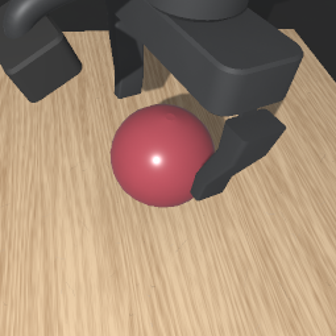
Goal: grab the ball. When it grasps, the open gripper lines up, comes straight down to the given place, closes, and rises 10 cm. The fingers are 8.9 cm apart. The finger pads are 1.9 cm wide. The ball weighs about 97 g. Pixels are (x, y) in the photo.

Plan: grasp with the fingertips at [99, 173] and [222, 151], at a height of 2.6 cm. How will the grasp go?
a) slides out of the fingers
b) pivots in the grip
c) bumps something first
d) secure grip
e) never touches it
d
